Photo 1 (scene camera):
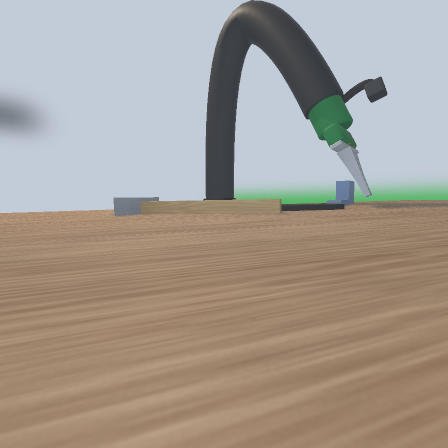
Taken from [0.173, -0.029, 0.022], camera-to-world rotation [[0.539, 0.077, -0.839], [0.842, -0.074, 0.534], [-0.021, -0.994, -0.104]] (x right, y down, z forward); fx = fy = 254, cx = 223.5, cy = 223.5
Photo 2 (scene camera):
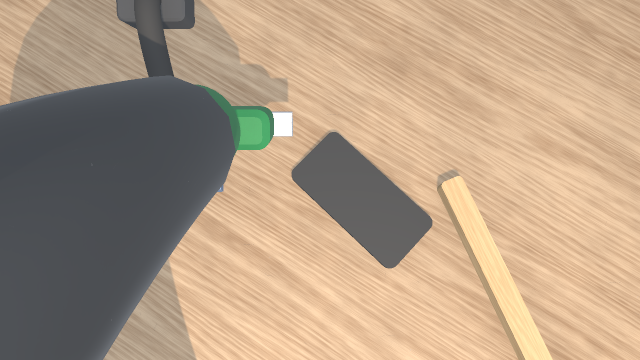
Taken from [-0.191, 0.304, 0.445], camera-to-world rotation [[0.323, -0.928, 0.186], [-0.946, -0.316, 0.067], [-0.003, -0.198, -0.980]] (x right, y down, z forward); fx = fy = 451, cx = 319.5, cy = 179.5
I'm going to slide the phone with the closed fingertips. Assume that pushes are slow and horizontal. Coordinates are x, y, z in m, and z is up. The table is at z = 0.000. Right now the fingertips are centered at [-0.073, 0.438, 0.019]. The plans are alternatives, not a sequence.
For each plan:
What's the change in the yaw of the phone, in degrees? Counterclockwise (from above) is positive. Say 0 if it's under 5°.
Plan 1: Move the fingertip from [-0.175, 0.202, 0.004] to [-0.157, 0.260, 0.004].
-11
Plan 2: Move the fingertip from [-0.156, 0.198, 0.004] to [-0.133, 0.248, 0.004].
0
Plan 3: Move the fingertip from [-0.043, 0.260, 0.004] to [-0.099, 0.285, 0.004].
0
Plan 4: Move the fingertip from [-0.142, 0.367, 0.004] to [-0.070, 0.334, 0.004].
-34
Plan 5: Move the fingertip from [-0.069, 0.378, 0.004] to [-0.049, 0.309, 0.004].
-26
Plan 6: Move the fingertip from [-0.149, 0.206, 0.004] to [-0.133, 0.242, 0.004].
0
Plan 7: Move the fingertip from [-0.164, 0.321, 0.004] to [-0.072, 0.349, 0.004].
-29
